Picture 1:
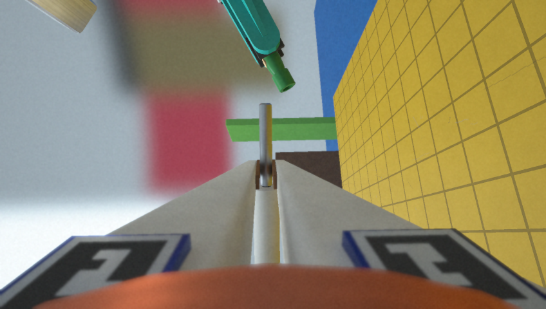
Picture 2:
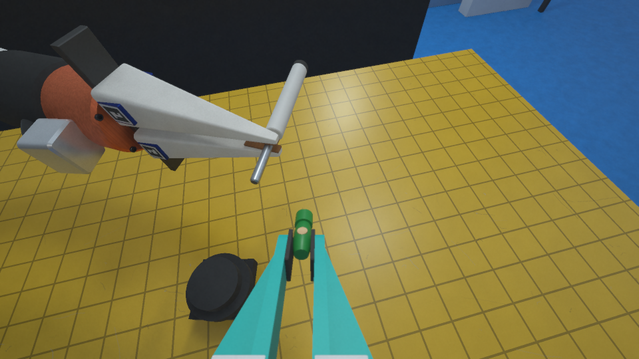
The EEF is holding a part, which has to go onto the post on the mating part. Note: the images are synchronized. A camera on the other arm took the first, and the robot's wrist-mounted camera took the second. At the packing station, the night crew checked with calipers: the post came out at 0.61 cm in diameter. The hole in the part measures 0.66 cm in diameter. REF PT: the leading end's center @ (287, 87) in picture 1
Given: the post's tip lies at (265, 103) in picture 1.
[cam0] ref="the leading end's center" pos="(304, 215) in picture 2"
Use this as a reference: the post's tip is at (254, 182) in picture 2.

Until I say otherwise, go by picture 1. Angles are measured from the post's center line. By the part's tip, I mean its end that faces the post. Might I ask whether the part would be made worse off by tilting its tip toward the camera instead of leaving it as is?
Yes
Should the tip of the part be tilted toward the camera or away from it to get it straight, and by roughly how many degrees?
Away from the camera, 11°
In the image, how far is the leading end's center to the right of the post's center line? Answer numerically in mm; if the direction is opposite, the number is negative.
11.8
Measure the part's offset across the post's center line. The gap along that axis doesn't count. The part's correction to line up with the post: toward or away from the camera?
Toward
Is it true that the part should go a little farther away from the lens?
No
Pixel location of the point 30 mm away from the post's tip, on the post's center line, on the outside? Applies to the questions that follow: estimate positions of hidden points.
(264, 36)
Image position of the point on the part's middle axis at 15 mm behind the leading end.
(275, 66)
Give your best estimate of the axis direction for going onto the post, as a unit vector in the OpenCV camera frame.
[0.01, 0.99, 0.15]
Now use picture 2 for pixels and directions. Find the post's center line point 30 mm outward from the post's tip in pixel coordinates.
(236, 227)
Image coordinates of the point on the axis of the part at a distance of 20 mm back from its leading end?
(302, 237)
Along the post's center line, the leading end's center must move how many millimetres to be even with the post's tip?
10.3 mm
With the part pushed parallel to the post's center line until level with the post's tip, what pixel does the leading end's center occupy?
(308, 201)
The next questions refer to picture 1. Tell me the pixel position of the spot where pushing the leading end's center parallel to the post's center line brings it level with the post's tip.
(287, 105)
